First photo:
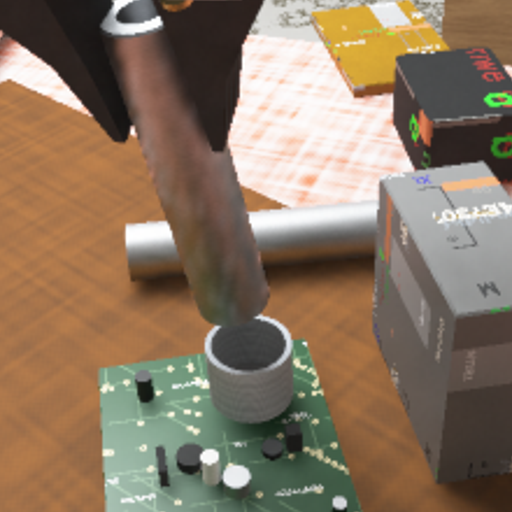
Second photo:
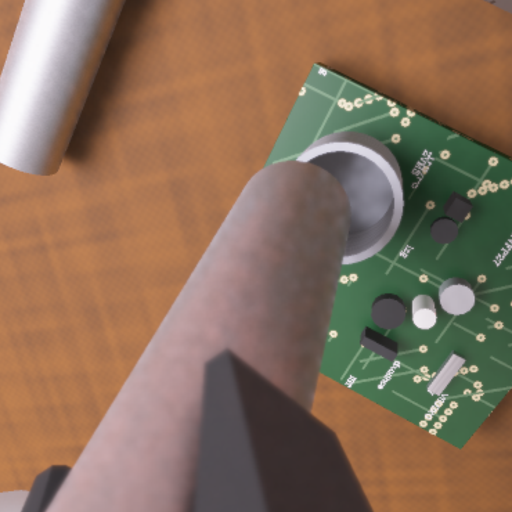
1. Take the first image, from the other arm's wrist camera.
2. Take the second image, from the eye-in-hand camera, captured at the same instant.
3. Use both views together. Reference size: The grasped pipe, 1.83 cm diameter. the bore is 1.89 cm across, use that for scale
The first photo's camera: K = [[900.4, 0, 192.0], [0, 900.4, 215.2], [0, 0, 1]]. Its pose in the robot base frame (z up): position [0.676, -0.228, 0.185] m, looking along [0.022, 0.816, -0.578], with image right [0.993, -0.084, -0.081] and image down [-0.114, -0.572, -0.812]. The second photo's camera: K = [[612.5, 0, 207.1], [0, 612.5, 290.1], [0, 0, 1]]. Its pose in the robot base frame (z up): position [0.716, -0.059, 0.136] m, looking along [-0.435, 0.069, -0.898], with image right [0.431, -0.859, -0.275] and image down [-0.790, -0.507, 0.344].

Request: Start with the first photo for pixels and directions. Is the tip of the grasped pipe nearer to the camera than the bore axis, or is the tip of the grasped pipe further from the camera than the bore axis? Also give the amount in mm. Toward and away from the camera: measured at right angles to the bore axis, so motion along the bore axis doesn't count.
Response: further, 5.6 mm

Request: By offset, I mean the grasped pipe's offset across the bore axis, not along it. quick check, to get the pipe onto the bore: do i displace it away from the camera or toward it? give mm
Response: toward the camera, 5.6 mm

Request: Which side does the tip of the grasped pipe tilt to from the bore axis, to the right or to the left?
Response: right

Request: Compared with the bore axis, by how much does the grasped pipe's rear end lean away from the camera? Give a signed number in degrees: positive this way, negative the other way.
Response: -5

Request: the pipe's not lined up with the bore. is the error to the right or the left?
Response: to the left

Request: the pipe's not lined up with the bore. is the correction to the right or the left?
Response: to the right
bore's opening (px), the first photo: [248, 343]
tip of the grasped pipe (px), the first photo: [233, 298]
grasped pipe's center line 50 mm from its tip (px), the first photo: [183, 140]
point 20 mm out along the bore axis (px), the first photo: [244, 282]
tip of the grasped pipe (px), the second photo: [293, 214]
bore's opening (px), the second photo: [338, 205]
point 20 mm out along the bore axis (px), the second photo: [326, 235]
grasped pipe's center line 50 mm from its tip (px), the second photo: [208, 427]
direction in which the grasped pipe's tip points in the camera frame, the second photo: [0.28, -0.51, 0.81]
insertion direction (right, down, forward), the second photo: [0.27, -0.34, 0.90]
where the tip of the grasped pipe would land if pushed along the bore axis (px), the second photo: [302, 201]
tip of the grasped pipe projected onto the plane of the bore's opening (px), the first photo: [235, 329]
